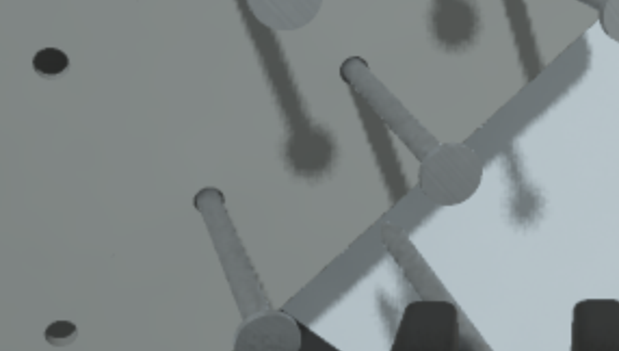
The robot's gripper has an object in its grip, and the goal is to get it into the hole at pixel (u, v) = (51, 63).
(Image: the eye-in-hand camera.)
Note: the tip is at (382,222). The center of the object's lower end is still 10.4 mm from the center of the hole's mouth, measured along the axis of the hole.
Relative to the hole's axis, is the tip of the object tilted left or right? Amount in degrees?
0°
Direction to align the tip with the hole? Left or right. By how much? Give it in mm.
24.7 mm left
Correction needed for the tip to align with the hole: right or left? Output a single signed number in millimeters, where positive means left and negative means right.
24.7
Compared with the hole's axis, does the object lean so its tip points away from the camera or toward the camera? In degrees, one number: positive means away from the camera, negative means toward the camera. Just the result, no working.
0
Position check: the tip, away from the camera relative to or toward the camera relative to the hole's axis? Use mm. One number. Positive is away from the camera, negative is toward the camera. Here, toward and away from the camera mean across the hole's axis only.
29.1
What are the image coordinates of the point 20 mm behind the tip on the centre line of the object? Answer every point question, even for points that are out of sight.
(438,300)
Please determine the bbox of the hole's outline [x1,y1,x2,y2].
[32, 47, 69, 79]
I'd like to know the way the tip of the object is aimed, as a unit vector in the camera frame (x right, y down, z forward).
[-0.43, -0.41, 0.80]
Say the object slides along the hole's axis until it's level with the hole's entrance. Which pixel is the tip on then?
(358,189)
